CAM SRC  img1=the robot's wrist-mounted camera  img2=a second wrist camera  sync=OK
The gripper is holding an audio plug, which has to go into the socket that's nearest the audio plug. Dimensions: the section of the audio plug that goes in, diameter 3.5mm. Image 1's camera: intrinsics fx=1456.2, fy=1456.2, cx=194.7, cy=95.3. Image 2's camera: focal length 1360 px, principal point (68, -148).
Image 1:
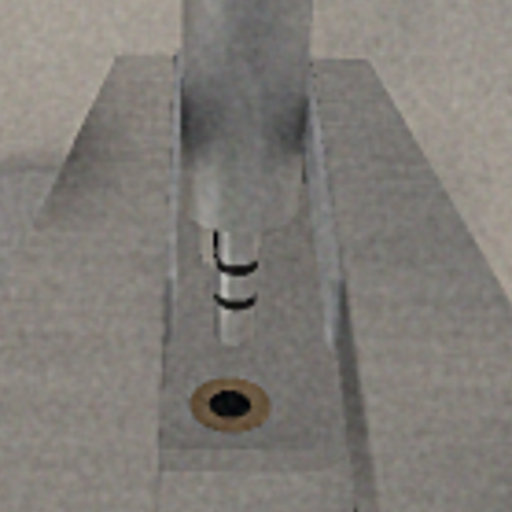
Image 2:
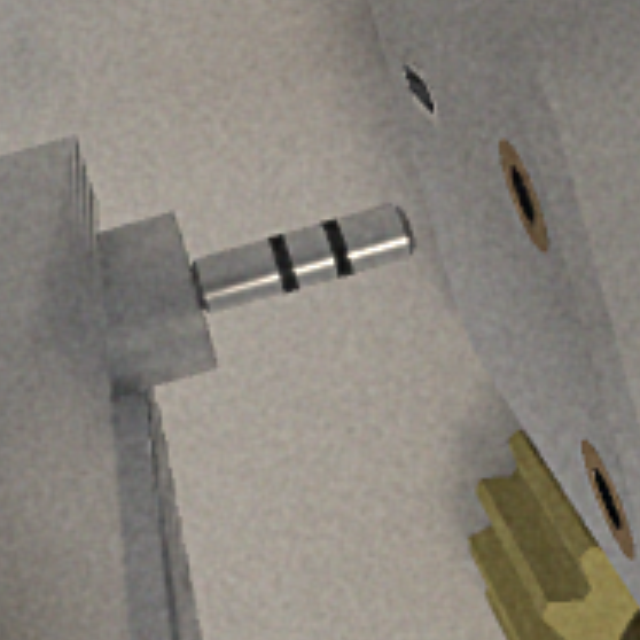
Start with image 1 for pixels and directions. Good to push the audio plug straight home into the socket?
Yes. It's lined up and straight, so guide it straight in.
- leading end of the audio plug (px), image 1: (233, 337)
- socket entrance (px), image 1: (230, 404)
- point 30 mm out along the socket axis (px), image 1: (242, 108)
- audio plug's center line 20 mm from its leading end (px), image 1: (242, 135)
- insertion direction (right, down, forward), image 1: [-0.02, 0.88, 0.48]
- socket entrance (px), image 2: (523, 194)
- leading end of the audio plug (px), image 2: (408, 227)
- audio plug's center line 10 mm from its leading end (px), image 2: (255, 271)
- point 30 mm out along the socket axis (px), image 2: (67, 327)
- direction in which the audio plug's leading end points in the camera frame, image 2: [0.96, -0.28, -0.03]
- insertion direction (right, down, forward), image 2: [0.96, -0.29, -0.03]
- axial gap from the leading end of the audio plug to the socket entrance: 8 mm
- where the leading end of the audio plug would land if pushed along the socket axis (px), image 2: (523, 194)
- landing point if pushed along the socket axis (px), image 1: (231, 405)
